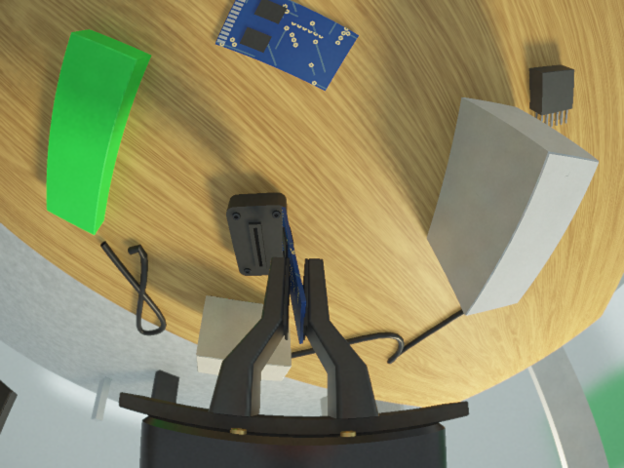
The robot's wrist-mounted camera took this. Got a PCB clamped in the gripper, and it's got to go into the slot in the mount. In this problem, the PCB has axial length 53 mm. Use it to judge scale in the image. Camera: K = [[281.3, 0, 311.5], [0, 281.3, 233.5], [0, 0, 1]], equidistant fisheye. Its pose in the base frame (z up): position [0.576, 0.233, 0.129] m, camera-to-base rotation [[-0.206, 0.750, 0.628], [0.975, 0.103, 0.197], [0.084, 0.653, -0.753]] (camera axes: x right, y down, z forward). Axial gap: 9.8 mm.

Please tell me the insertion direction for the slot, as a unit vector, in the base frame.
[0.00, 0.00, -1.00]
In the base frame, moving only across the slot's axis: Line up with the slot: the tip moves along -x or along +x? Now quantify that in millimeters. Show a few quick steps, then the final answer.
Move right ≈ -13.0 mm, along [-0.08, 1.00, 0.00]
Move farther from the camera ≈ 21.5 mm, along [1.00, 0.08, 0.00]
x: -13.0 × -0.08 + 21.5 × 1.0 = 22.5 mm
=> 22.5 mm +x
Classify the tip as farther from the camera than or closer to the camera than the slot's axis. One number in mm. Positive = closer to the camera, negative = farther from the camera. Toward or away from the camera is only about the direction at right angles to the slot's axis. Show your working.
Tip at (283,231), slot at (258,248)
Gap along the axis ≈ 9.8 mm
Pushed straight in, it lands at (283,219)
Its miss has a component of 30.1 px closer to the camera
Scale that way ≈ 1.4 px/mm
Offset = 30.1 / 1.4 = 21.5 mm
=> +21.5
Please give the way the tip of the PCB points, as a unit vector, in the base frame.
[0.02, -0.11, -0.99]
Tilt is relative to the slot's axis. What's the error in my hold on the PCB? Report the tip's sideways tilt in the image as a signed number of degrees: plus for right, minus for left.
-6°
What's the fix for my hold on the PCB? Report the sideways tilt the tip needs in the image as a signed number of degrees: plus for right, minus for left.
6°
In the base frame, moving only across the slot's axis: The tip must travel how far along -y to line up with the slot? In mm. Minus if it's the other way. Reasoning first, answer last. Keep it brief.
Move right ≈ -13.0 mm, along [-0.08, 1.00, 0.00]
Move farther from the camera ≈ 21.5 mm, along [1.00, 0.08, 0.00]
y: -13.0 × 1.0 + 21.5 × 0.08 = -11.3 mm
=> +11.3
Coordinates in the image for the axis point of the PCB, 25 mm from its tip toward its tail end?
(290,269)
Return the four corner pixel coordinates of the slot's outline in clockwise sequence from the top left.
(253,227), (257,227), (262,266), (259,266)
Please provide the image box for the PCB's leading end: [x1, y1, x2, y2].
[281, 206, 285, 253]
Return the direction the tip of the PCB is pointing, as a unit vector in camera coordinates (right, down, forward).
[-0.20, -0.65, 0.74]
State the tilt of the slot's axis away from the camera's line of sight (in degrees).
44
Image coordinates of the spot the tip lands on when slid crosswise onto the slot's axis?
(257,261)
